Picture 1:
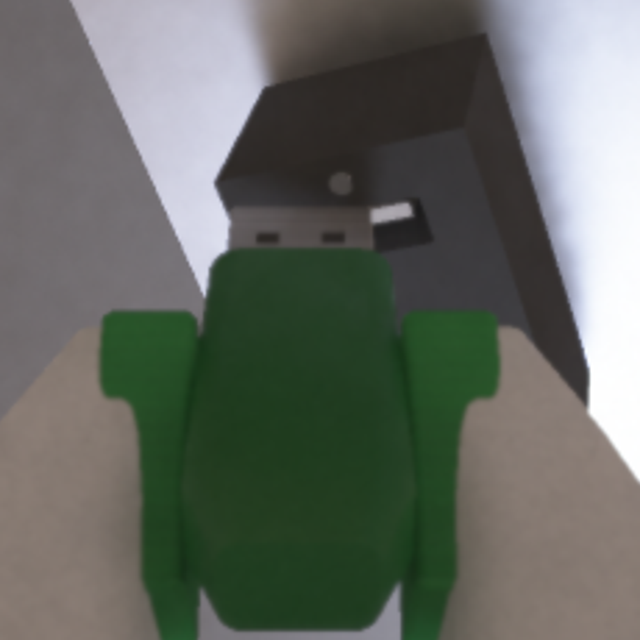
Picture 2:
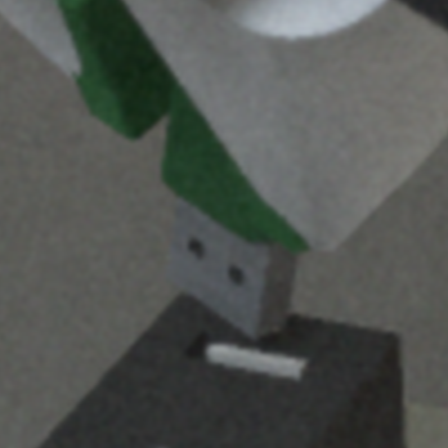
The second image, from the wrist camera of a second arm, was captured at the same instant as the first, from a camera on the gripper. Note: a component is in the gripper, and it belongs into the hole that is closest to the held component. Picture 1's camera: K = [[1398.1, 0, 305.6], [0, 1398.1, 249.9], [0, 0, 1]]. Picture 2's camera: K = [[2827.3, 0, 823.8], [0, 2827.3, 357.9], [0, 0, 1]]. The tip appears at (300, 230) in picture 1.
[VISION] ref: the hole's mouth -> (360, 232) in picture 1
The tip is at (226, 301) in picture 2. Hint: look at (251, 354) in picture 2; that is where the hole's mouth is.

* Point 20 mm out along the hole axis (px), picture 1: (316, 369)
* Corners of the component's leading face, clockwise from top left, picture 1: (230, 206), (371, 206), (369, 252), (231, 252)
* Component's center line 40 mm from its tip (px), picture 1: (298, 533)
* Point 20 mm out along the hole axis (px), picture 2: (234, 169)
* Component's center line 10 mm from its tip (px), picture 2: (239, 216)
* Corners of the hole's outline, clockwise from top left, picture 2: (203, 329), (322, 352), (300, 379), (180, 355)
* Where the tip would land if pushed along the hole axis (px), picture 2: (229, 329)
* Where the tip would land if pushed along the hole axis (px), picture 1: (308, 210)

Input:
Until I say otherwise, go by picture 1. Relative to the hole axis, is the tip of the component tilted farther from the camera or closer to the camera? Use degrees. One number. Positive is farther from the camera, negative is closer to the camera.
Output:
8

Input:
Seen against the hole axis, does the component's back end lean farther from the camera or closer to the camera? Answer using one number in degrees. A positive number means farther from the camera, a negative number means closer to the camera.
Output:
-8

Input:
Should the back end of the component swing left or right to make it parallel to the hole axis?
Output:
Left

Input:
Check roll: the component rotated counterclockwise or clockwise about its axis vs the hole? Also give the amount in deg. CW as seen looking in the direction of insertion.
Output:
Clockwise, 19°

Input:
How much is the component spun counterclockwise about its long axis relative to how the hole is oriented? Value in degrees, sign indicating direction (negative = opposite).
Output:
-19

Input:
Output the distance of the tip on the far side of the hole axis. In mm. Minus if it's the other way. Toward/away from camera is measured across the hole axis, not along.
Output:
0

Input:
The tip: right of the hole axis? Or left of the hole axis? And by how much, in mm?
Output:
Left, 5 mm
